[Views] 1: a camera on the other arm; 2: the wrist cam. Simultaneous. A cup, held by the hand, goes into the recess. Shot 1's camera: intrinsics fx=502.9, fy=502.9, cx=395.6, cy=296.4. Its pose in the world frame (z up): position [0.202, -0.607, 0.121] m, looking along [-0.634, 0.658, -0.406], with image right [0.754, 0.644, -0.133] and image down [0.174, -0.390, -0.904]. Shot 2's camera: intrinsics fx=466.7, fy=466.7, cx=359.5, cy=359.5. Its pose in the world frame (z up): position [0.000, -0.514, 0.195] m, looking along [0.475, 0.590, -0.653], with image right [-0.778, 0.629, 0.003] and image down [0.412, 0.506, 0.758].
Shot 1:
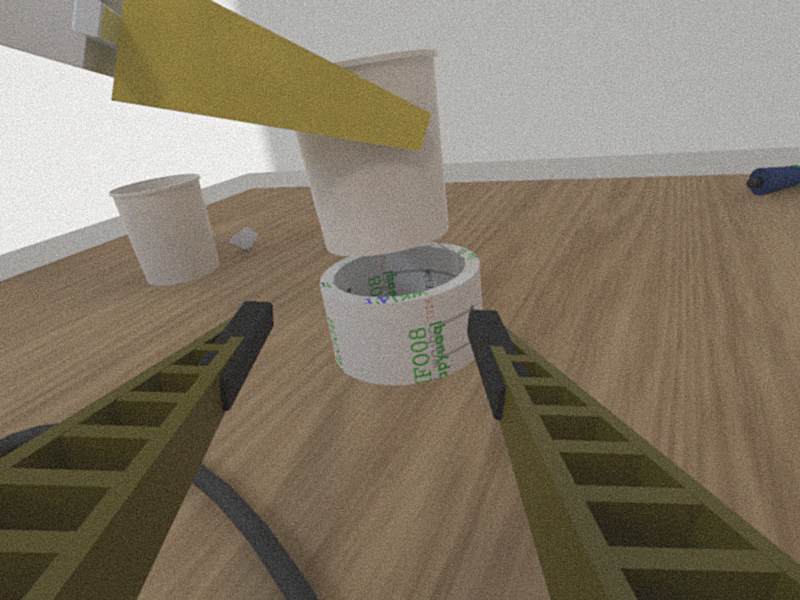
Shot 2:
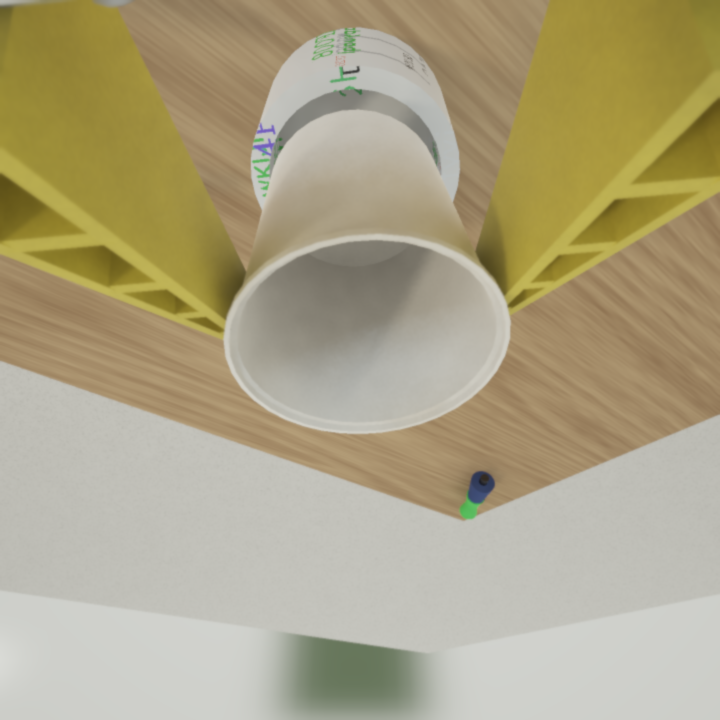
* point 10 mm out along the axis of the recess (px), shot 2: (355, 196)
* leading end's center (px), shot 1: (387, 235)
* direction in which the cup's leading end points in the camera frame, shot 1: [0.16, 0.92, 0.36]
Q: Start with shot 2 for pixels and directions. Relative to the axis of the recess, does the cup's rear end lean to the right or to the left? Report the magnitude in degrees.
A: 3 deg right
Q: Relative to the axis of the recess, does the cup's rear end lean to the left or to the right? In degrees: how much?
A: 3 deg right
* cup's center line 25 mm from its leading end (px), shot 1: (377, 179)
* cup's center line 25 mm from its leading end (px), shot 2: (358, 242)
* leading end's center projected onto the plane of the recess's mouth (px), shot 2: (355, 173)
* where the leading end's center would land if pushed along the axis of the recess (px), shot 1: (392, 270)
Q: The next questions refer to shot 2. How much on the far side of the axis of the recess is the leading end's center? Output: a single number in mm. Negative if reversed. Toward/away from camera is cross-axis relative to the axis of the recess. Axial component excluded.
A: -3
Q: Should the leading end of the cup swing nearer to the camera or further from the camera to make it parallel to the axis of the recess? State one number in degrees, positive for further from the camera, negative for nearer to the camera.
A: -1
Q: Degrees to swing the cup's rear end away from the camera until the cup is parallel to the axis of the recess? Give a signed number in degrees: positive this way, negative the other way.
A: 1
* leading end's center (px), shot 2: (354, 198)
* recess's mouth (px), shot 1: (398, 268)
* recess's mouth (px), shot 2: (355, 182)
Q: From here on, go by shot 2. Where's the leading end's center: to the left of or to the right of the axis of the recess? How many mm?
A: 0 mm
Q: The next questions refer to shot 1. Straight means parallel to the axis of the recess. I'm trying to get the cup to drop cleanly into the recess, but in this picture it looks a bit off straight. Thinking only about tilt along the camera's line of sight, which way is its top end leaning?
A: Away from the camera
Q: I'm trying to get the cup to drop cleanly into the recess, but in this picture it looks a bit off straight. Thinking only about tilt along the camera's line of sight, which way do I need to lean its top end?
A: Toward the camera
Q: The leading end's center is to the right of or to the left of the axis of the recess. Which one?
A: left
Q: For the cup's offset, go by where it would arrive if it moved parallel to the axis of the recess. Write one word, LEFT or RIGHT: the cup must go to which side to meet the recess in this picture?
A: RIGHT
